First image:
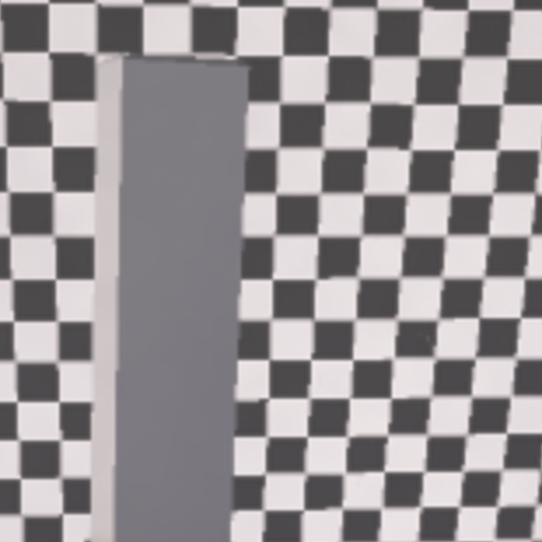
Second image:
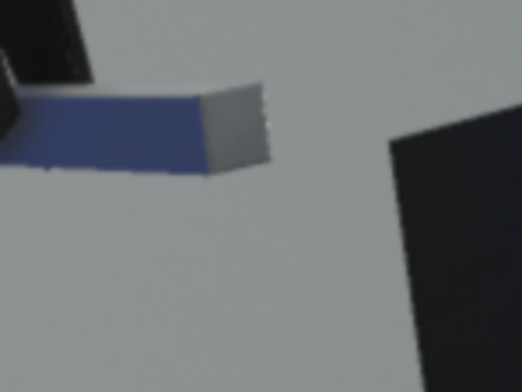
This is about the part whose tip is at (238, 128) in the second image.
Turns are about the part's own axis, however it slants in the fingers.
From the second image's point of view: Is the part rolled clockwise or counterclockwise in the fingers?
Counterclockwise
